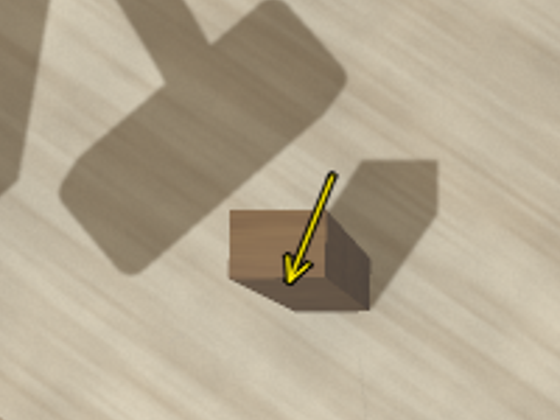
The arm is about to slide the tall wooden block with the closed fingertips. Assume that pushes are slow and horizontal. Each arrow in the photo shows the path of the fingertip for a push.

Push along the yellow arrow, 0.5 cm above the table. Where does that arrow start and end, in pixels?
From (332, 175) to (289, 280)

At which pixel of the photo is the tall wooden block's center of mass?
(308, 267)

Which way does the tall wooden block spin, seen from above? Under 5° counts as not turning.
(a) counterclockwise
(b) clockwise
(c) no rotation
a
